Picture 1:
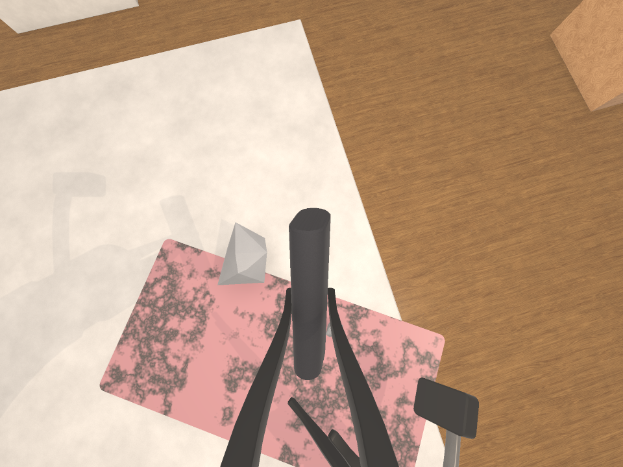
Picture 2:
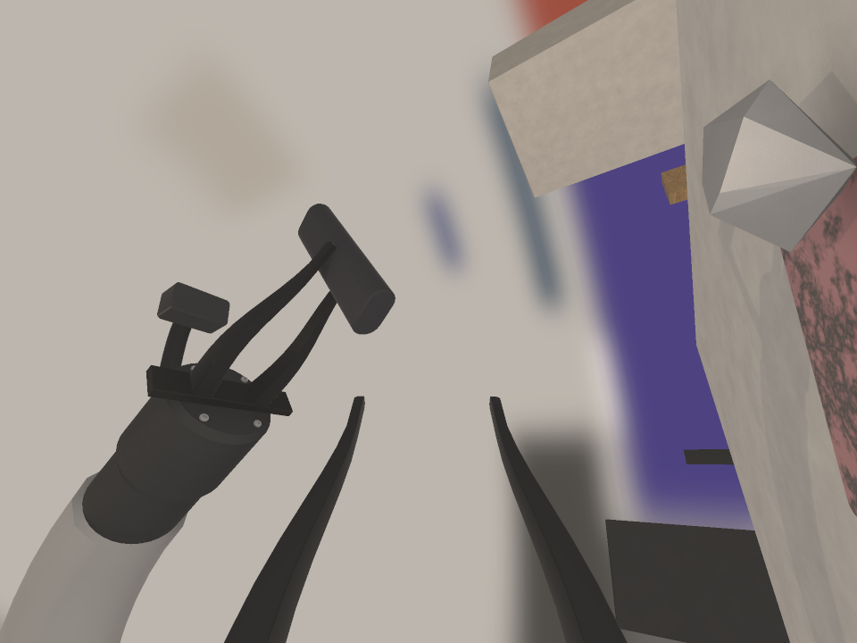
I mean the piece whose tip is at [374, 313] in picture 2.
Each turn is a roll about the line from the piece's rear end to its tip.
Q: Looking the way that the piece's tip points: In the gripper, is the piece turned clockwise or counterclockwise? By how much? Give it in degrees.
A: 13° clockwise
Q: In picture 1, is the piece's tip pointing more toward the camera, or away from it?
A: away
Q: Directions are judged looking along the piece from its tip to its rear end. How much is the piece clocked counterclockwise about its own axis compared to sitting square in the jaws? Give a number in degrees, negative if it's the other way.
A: 13
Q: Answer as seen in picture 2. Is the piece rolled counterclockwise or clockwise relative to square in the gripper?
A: counterclockwise
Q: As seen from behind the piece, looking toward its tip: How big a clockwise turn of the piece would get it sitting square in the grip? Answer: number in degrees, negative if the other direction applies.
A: -13
